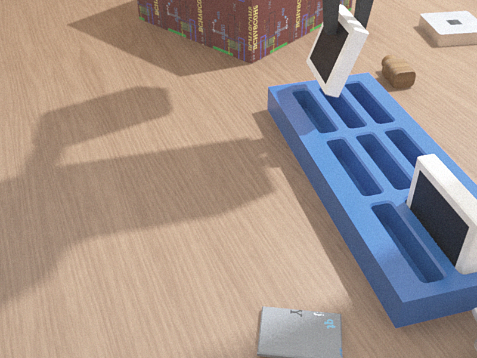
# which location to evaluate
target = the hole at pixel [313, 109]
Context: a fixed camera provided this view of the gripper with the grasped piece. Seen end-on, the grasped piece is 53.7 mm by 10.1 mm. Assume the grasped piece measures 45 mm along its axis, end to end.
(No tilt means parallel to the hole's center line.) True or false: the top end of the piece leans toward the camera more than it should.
False

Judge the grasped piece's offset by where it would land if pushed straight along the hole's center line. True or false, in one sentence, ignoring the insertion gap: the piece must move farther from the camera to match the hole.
False, it must not move farther from the camera.

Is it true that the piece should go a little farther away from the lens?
No

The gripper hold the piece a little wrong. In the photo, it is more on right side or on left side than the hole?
Right side

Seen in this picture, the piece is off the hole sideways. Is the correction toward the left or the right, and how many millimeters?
Toward the left, 3.1 mm

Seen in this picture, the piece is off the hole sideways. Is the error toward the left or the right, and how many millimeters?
Toward the right, 3.1 mm

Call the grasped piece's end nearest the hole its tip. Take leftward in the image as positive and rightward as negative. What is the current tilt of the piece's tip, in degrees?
18°

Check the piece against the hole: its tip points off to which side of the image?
Left

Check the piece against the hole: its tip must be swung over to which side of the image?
Right
